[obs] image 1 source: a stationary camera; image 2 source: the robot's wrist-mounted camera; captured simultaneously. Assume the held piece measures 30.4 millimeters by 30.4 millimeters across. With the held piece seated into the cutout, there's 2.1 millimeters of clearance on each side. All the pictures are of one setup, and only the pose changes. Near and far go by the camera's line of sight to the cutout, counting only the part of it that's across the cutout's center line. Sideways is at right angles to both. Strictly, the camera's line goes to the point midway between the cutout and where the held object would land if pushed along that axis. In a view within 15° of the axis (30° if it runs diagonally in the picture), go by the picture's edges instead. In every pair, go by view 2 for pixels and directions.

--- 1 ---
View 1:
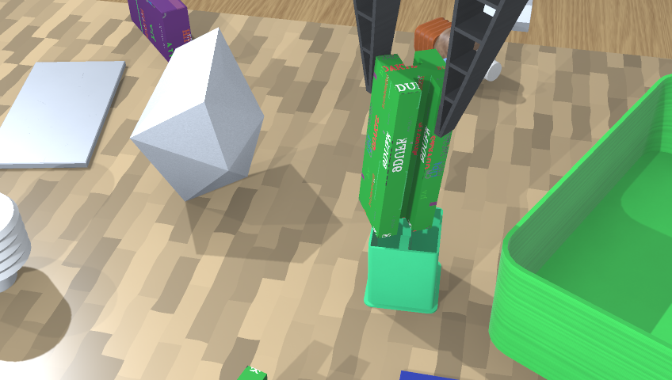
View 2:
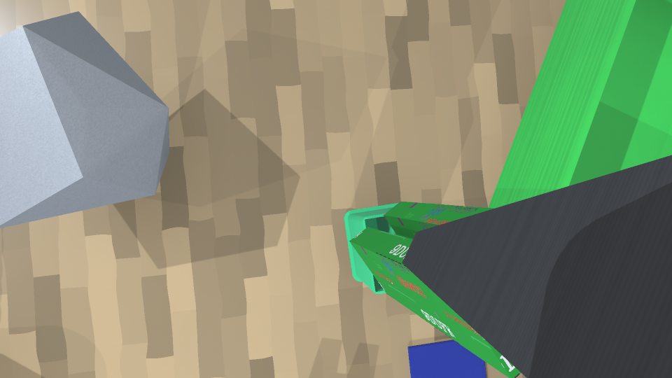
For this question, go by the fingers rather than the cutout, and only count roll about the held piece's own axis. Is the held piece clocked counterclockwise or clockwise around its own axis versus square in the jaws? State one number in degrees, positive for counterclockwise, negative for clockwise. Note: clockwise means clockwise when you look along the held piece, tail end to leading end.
-27
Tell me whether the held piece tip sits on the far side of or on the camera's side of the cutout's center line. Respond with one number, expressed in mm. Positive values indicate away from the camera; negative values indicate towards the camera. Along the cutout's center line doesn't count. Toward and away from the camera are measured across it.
-7.6
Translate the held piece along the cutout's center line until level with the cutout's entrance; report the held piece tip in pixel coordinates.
[390, 245]

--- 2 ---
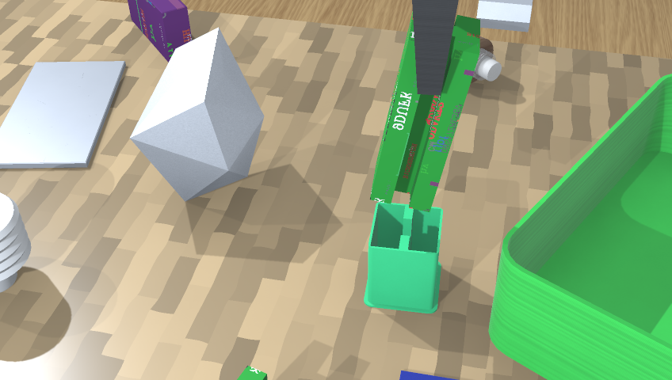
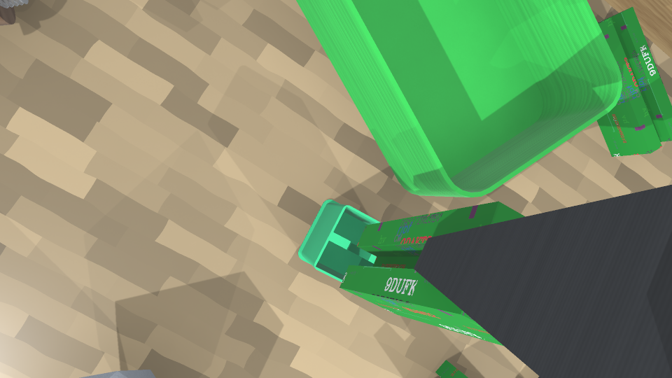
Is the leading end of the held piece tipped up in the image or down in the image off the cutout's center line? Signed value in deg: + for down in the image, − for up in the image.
+10
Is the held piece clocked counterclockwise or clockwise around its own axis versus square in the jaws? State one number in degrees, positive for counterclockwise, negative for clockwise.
0
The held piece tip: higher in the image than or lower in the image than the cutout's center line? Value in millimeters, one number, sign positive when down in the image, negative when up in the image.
+3.1
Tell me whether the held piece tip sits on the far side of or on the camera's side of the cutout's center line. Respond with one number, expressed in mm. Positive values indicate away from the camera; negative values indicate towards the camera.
+3.2
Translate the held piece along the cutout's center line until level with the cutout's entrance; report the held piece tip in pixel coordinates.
[362, 259]
